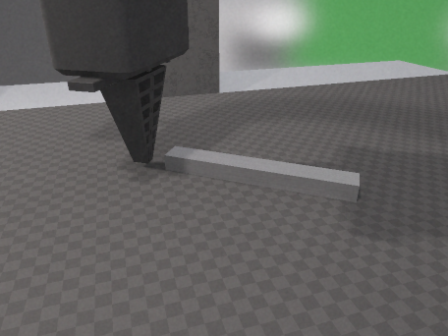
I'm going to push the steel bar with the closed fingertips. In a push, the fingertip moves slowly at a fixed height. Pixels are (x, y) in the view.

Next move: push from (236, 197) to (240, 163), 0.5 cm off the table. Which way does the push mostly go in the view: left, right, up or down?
up

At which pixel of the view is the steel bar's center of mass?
(256, 171)

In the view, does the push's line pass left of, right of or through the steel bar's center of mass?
Left of it

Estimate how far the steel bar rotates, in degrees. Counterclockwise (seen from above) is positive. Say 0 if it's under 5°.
-19
